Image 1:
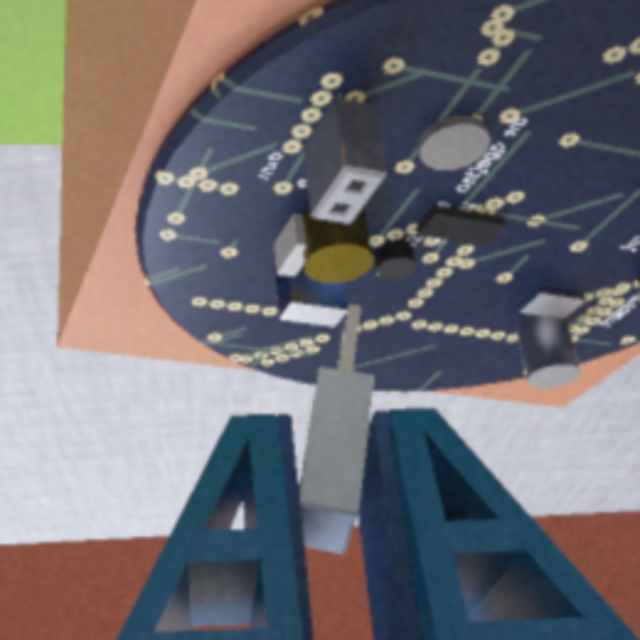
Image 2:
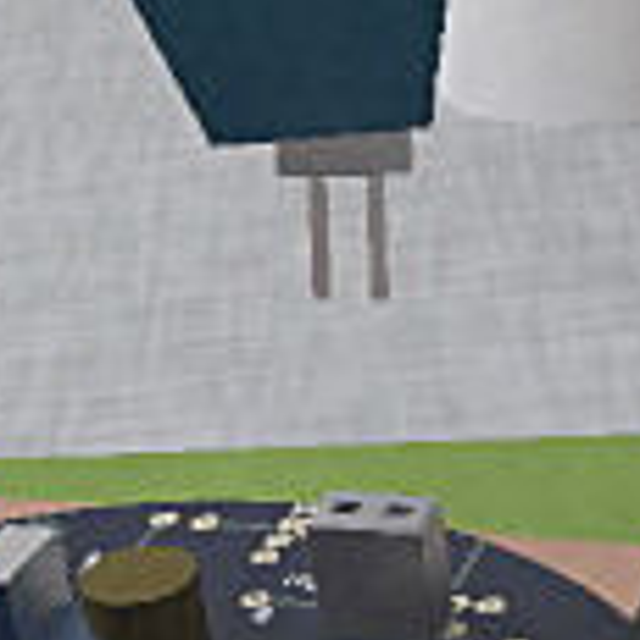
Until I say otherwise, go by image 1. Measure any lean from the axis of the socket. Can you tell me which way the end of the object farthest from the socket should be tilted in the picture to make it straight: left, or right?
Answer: Right

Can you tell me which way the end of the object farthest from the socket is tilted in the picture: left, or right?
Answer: Left

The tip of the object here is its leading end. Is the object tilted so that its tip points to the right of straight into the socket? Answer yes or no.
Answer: yes

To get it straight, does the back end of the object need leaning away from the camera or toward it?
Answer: Away from the camera

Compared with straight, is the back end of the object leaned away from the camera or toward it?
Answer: Toward the camera

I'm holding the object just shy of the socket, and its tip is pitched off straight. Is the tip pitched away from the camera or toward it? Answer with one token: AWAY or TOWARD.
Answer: AWAY

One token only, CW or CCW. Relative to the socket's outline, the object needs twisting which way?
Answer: CW

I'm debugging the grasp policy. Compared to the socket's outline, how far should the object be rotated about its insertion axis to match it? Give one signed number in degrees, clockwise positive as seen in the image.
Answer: 18°

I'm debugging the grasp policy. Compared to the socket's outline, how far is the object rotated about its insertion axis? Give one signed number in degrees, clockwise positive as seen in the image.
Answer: -18°

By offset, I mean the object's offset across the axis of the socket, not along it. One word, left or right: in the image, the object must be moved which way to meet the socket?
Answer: right

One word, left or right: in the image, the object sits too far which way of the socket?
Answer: left
